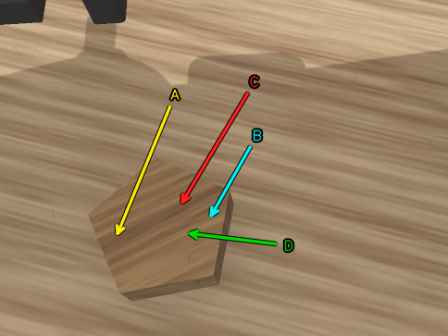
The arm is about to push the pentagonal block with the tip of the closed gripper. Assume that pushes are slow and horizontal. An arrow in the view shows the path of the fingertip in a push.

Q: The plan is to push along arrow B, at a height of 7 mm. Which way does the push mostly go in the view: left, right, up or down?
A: down

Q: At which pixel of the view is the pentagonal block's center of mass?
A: (166, 230)

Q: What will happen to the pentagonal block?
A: It slides, and turns clockwise by about 30° (seen from above).
